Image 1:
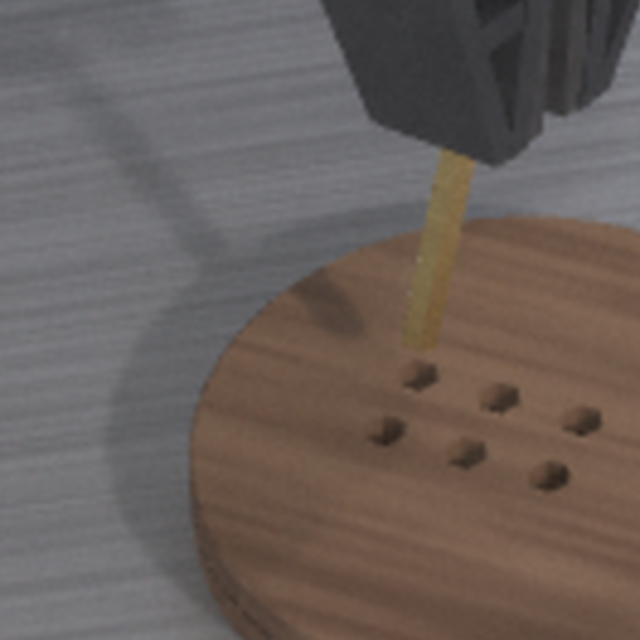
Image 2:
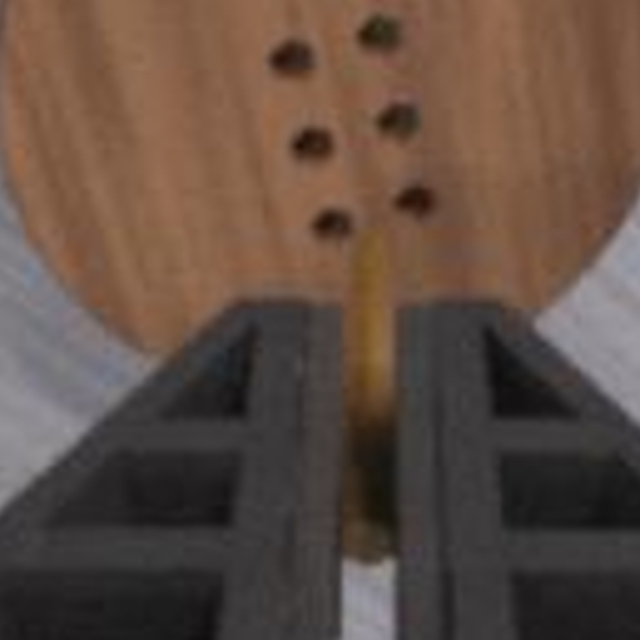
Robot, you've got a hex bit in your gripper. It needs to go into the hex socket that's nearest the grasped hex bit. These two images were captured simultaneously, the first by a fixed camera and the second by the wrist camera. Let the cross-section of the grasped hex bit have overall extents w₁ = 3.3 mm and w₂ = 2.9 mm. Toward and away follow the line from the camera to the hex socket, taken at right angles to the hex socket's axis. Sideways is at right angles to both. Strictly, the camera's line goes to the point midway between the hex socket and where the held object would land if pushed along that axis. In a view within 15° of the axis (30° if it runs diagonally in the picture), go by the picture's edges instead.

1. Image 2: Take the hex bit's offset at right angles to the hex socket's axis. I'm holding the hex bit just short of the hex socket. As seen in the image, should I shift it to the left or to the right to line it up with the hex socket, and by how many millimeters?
To the left, 2.1 mm
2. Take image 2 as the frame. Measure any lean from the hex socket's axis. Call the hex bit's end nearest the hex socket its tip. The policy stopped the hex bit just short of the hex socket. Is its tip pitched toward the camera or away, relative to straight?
Its tip is pitched away from the camera.
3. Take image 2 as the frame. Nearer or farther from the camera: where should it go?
farther
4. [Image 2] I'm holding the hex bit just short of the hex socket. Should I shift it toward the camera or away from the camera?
I should shift it away from the camera.
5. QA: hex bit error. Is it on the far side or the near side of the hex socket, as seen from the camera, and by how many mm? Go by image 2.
Near side, 0.8 mm
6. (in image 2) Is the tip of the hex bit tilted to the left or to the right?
The tip is tilted to the right.
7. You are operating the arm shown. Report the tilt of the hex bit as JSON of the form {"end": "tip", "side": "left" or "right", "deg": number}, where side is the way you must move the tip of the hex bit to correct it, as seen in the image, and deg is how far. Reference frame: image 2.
{"end": "tip", "side": "left", "deg": 11}
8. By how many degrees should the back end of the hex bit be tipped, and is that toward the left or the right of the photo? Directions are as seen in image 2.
11°, toward the right.
